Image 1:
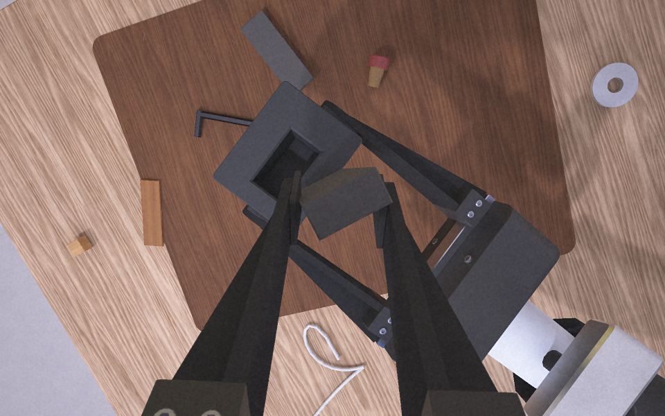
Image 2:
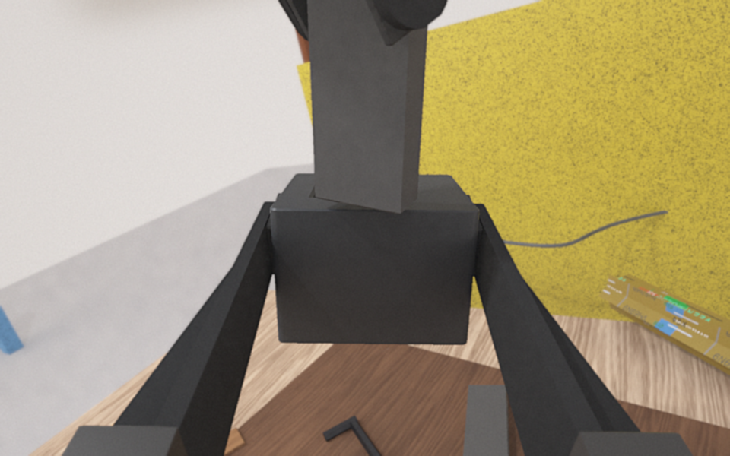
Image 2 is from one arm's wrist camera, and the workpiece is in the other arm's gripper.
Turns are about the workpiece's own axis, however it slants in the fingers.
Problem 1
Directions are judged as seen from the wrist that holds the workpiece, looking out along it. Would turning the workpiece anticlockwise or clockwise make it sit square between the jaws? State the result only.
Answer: clockwise

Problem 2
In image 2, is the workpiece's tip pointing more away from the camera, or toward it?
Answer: away

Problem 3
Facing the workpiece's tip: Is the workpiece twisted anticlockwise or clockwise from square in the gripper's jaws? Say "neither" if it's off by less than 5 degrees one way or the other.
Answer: clockwise

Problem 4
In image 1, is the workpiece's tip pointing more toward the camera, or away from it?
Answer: away
